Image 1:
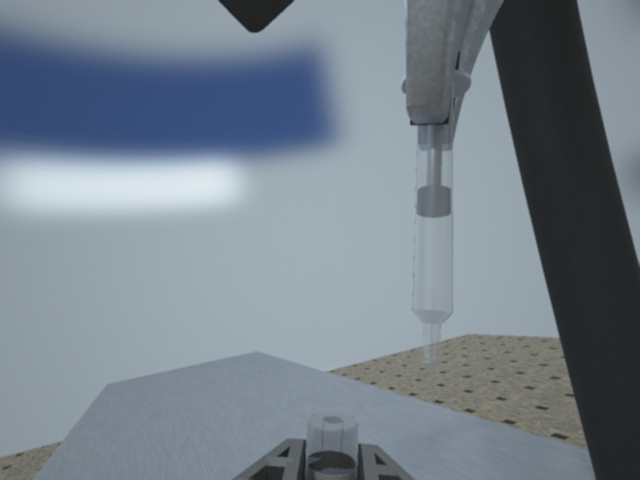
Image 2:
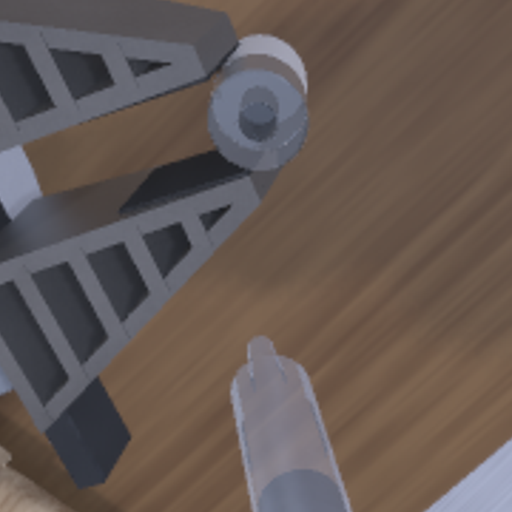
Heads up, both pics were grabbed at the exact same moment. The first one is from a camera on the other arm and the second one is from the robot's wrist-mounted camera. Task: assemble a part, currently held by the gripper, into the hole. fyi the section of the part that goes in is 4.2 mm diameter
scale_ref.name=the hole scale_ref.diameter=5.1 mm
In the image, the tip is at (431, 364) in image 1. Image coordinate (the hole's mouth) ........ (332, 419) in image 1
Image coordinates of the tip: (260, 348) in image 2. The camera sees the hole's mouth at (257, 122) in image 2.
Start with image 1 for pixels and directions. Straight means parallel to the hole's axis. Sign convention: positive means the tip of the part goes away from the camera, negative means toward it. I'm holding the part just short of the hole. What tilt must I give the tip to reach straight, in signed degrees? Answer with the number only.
7

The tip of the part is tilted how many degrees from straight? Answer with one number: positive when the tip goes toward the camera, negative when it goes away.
+7°

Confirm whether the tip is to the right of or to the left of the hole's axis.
right

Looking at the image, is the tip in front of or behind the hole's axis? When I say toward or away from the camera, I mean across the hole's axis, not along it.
in front

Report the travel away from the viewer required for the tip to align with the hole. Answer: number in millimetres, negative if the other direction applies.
+6
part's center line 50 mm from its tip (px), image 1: (434, 168)
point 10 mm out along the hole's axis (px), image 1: (334, 379)
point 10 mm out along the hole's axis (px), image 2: (255, 142)
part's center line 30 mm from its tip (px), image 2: (290, 467)
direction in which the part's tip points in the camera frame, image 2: [-0.21, -0.50, 0.84]
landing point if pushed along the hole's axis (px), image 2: (263, 296)
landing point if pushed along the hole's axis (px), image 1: (431, 440)
